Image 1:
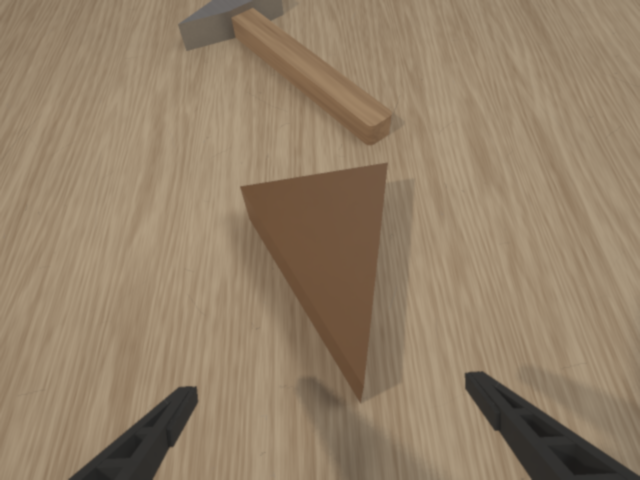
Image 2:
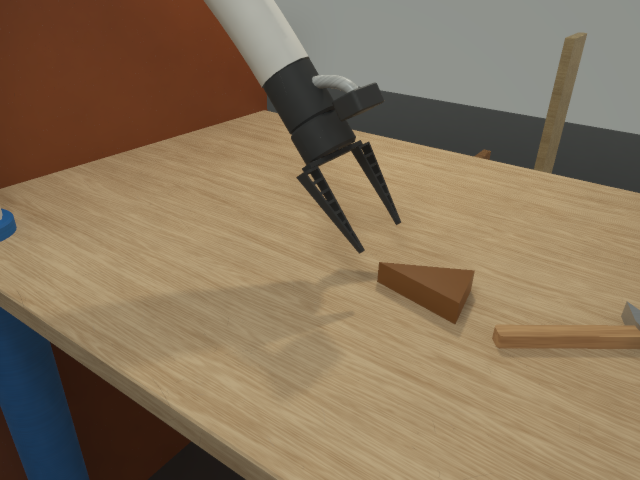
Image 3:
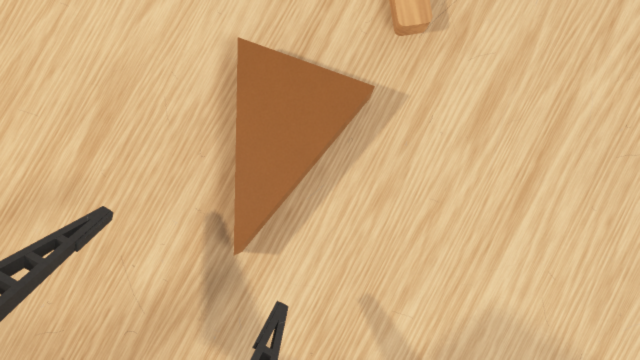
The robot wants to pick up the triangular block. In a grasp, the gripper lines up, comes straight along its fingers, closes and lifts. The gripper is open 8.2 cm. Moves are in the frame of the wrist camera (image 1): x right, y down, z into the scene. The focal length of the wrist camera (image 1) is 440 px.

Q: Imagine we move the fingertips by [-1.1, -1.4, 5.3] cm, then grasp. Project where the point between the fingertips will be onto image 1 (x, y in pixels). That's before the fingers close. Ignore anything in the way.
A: [301, 313]

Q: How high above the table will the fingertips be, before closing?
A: 1.7 cm

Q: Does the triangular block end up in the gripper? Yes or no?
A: Yes

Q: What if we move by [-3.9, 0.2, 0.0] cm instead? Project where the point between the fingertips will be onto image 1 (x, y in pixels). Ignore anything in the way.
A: [205, 391]

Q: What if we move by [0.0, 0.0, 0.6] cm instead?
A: [330, 380]

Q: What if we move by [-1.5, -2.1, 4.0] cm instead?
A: [290, 299]

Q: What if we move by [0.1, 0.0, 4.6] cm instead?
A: [330, 349]

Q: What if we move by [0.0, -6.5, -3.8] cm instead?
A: [335, 148]

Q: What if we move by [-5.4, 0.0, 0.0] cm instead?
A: [153, 387]
